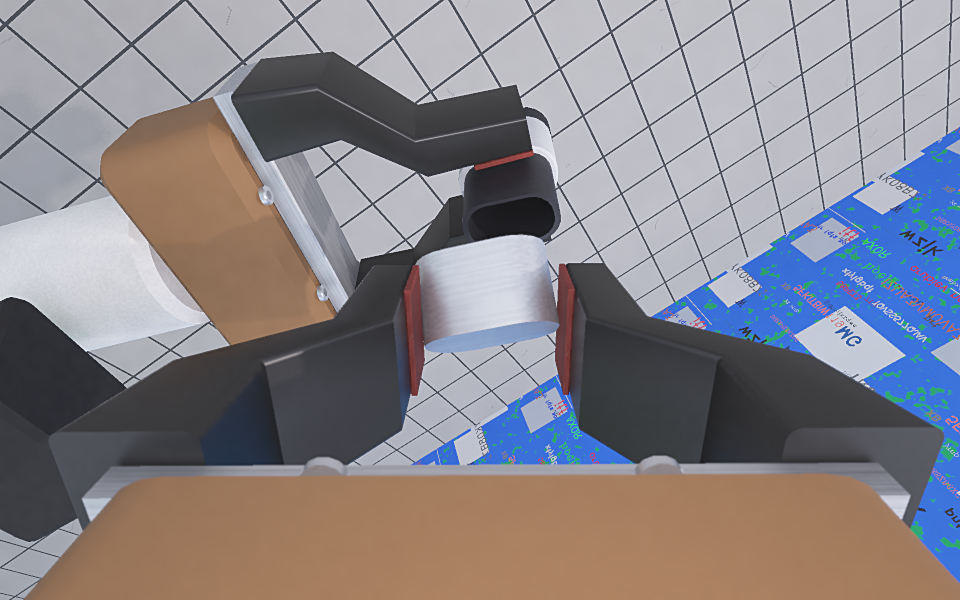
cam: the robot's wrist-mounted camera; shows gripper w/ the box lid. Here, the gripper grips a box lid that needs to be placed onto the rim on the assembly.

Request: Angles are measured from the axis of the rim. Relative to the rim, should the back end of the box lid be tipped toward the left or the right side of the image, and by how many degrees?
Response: Toward the left side, 7.2 degrees
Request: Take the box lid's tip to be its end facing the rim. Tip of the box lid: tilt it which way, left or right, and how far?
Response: 7.2° to the right
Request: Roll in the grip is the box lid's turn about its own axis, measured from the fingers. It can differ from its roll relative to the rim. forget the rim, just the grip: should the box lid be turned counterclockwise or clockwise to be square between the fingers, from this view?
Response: clockwise
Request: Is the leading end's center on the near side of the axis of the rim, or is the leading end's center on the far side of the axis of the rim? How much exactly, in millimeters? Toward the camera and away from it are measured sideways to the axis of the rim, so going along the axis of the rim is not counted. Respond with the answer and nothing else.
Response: Far side, 1.7 mm
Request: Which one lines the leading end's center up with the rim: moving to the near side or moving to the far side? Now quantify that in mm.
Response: Near side, 1.7 mm
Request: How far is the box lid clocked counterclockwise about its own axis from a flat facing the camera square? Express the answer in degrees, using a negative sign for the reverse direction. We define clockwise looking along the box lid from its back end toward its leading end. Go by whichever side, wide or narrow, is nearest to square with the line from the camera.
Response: 9.0
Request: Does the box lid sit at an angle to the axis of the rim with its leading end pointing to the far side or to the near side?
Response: Near side
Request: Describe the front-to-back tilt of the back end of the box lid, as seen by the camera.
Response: Leaning away from the camera
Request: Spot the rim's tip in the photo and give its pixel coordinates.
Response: [511, 222]
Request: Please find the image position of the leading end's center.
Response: [479, 256]
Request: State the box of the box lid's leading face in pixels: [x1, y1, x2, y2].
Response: [415, 234, 544, 276]
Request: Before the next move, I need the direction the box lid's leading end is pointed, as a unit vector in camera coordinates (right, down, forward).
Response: [-0.14, -0.95, 0.27]
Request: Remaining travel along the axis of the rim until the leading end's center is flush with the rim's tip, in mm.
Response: 11.4 mm
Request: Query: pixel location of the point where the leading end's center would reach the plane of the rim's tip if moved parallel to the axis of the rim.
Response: [480, 229]
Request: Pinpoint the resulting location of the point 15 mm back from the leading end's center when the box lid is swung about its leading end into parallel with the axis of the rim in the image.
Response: [479, 299]
